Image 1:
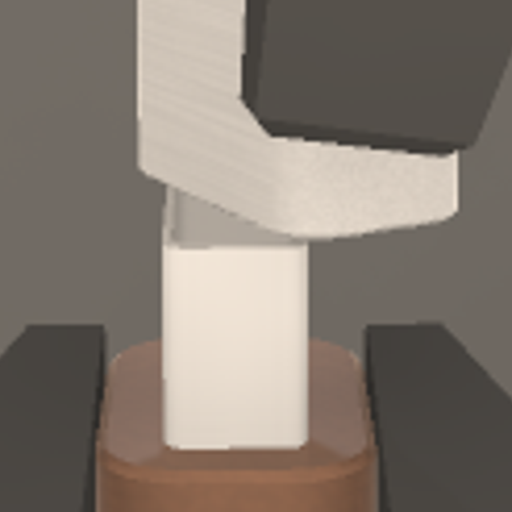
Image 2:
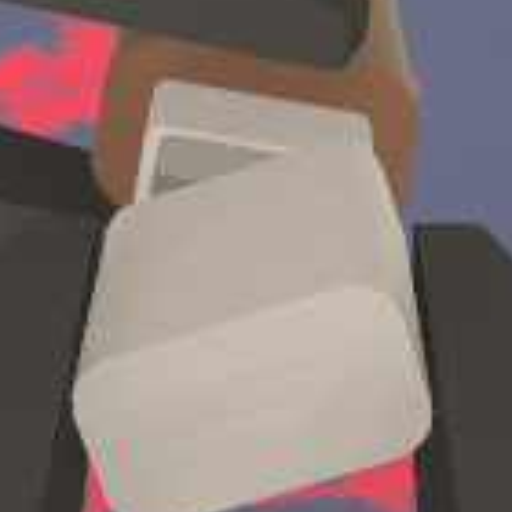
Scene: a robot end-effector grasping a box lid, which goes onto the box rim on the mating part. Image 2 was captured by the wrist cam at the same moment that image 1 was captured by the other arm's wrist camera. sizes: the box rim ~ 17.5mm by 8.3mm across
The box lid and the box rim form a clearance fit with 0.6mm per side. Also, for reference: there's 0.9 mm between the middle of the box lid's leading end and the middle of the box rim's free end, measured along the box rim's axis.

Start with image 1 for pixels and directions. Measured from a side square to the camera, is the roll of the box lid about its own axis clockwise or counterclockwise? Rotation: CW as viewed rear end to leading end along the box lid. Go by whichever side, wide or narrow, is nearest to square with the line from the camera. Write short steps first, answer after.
Across its leading end, its midline runs from (202, 203) to (378, 178)
Square to the camera, that would run from (190, 190) to (394, 190)
So it's rolled about 30° counterclockwise
=> counterclockwise
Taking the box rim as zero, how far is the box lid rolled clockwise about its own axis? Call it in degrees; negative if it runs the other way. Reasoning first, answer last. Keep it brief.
Across its leading end, its midline runs from (202, 203) to (378, 178)
Matched to the box rim, that would run from (190, 191) to (394, 190)
So it's rolled about 29° counterclockwise
=> -29
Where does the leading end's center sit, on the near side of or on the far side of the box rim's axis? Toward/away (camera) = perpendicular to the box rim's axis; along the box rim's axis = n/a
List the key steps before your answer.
Image 1: leading end at (292, 190), box rim at (234, 208)
Image 2: leading end at (256, 243), box rim at (253, 195)
Let g be the gap along the axis, d the offset away from image 1's camera, and s the offset to the right in image 1
s ≈ 3.4 mm
In image 1 it looks 1.1 mm out along the axis: 0.97 g + 0.25 d = 1.1
In image 2 it looks 0.3 mm across the axis (right is positive): 0.99 d - 0.16 s = 0.3
Solving: g = 0.9 mm, d = 0.9 mm
=> far side
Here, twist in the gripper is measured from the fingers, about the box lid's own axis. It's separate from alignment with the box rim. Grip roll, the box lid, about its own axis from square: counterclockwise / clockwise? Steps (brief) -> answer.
Across its leading end, its midline runs from (202, 203) to (378, 178)
Square in the fingers, that would run from (191, 195) to (391, 186)
So it's rolled about 20° counterclockwise
=> counterclockwise
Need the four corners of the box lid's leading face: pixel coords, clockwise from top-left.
(121, 165), (290, 143), (478, 217), (294, 246)
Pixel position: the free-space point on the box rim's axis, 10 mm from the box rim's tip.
(234, 43)
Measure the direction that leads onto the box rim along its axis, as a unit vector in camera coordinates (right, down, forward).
[0.00, 0.97, 0.25]
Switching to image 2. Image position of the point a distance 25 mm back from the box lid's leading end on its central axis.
(253, 384)
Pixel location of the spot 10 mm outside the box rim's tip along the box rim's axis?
(252, 243)
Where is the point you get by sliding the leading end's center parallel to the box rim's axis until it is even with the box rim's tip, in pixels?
(256, 239)
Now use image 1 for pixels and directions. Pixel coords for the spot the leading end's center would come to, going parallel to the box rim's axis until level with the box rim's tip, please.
(292, 204)
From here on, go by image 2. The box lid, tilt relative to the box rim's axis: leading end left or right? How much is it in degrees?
0°
